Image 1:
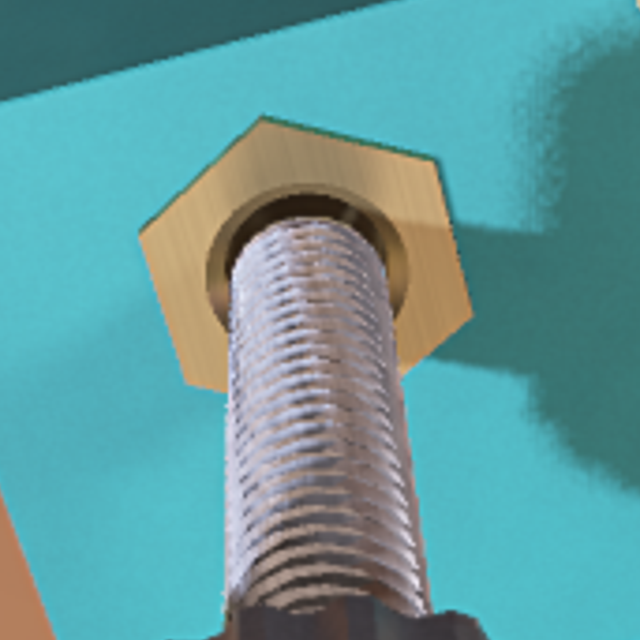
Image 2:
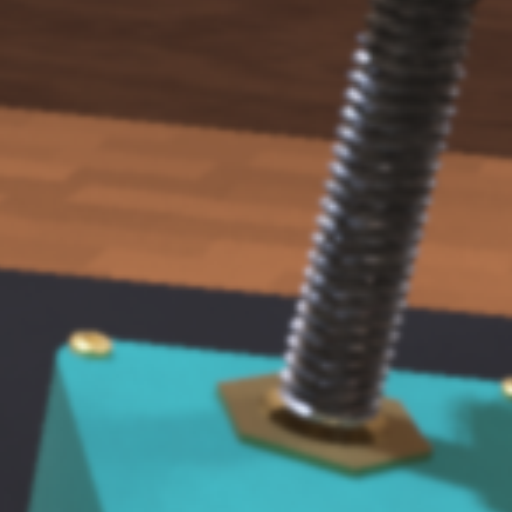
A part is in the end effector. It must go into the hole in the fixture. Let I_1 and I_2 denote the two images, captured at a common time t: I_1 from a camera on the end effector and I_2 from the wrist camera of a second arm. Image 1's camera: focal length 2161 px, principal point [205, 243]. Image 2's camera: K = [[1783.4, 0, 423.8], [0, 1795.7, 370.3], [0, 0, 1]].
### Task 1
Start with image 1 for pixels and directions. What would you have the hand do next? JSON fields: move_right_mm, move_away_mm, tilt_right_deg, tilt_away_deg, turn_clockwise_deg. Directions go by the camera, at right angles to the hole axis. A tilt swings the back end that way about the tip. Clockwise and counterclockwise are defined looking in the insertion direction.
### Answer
{"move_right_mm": -0.1, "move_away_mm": -0.1, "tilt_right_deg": 0, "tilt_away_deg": 0, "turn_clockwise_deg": 0}
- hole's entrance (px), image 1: [307, 276]
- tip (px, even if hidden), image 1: [308, 285]
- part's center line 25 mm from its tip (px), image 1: [315, 411]
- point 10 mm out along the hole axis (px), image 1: [309, 322]
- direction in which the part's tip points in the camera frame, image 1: [0.02, -0.43, 0.90]
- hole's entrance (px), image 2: [324, 415]
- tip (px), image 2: [327, 405]
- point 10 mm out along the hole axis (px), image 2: [339, 355]
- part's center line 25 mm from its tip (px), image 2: [365, 248]
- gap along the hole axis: 2 mm
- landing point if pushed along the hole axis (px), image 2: [325, 416]
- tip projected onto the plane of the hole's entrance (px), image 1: [307, 277]
